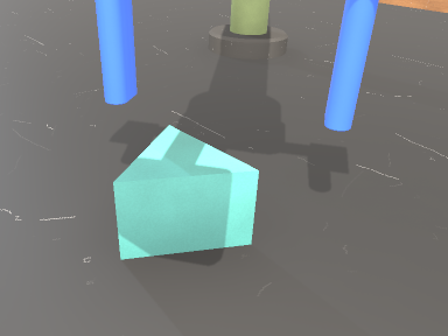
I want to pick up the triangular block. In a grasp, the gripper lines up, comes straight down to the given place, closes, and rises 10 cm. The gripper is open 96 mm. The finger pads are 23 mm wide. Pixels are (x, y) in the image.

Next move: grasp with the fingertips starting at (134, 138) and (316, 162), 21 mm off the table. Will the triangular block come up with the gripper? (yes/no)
no
